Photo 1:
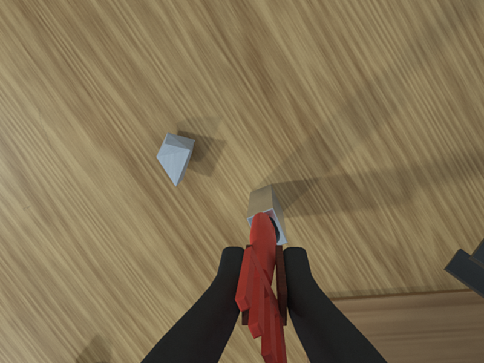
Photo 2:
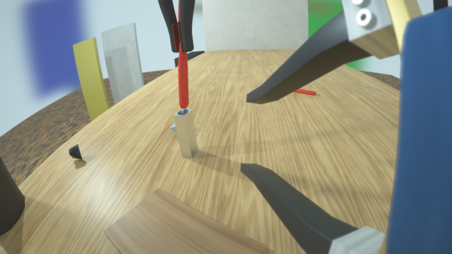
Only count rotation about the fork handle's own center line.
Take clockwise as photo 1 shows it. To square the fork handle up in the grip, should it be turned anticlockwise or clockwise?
clockwise
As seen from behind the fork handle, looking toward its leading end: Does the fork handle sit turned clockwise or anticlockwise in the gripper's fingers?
anticlockwise
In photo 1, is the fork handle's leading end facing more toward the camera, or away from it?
away
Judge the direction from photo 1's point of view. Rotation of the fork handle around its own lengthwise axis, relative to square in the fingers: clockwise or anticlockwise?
anticlockwise
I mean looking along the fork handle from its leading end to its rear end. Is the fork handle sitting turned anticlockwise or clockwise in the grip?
clockwise
